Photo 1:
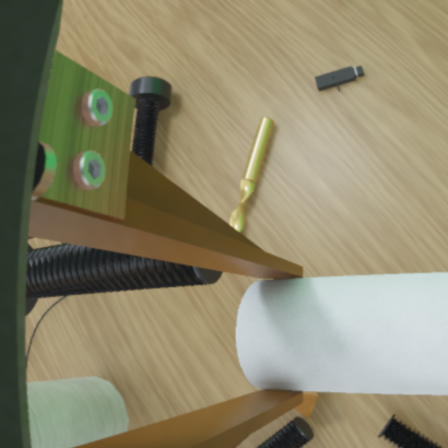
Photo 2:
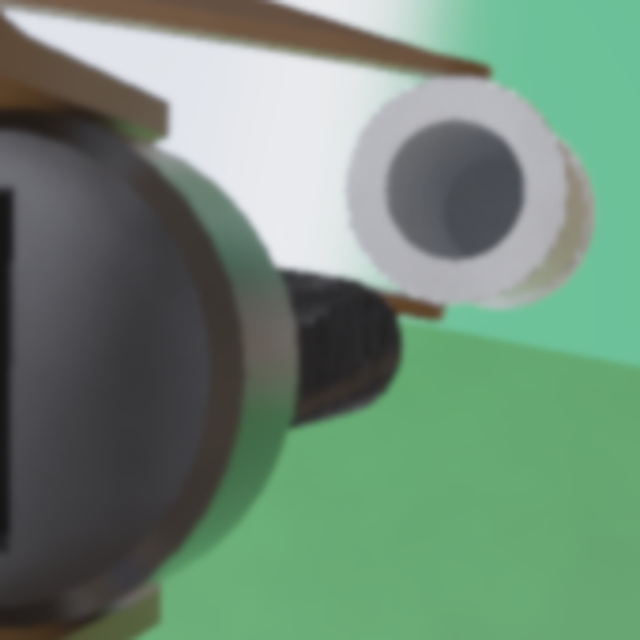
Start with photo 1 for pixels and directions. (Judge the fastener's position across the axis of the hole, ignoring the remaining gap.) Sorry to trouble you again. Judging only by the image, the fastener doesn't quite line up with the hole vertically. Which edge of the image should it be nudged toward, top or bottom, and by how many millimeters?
Bottom, 25.5 mm

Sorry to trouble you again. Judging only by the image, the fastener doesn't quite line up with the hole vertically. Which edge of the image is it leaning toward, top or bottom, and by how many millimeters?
Top, 25.5 mm

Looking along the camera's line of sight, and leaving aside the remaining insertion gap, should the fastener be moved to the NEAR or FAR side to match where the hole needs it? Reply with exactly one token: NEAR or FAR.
FAR

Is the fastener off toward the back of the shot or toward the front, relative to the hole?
Toward the front

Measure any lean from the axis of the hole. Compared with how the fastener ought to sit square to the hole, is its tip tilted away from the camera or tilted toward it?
Away from the camera
